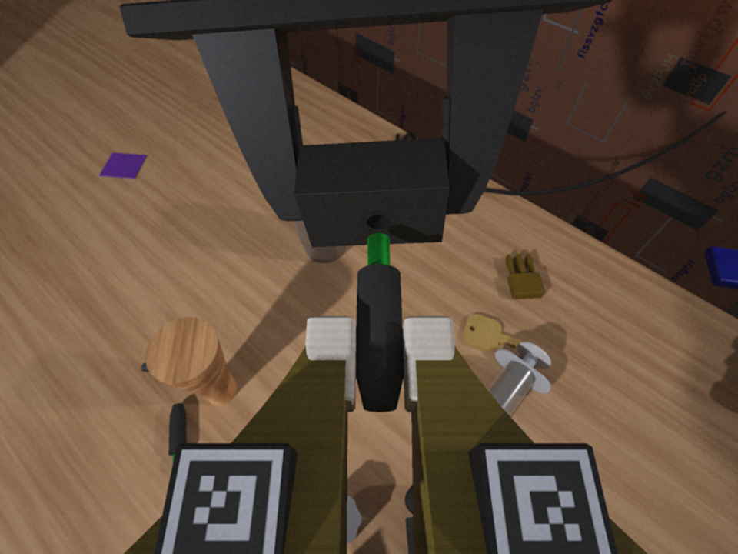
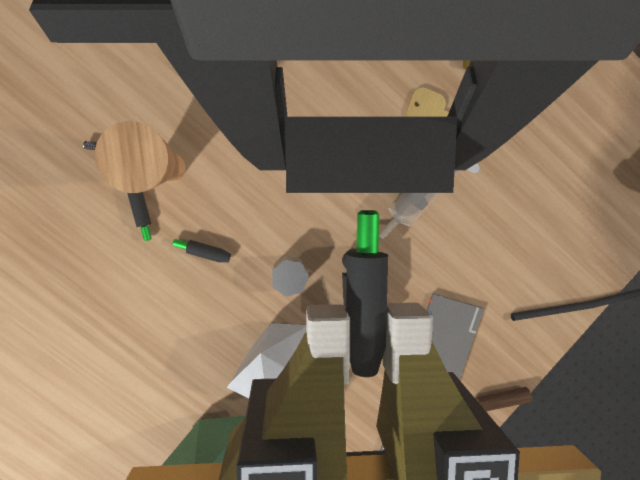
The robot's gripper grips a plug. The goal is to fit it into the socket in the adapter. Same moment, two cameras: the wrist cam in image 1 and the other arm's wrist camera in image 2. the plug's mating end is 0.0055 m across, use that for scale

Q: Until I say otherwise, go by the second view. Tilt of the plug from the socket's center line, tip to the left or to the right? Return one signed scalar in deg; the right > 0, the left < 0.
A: 0
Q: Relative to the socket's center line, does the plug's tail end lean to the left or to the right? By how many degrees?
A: 0°
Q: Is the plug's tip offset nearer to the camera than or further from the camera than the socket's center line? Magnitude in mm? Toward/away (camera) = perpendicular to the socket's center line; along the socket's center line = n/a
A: Nearer, 0.2 mm
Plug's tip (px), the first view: [378, 236]
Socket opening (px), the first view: [378, 222]
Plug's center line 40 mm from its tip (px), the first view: [379, 398]
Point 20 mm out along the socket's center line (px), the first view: [379, 291]
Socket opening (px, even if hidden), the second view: [368, 191]
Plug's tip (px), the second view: [368, 210]
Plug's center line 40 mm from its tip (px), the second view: [365, 363]
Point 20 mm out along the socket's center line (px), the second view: [366, 271]
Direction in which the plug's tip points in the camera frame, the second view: [0.00, -0.99, -0.15]
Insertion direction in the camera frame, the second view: [0.00, -0.99, -0.15]
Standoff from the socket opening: 4.7 mm
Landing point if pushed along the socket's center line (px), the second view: [368, 191]
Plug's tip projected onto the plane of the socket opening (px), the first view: [378, 221]
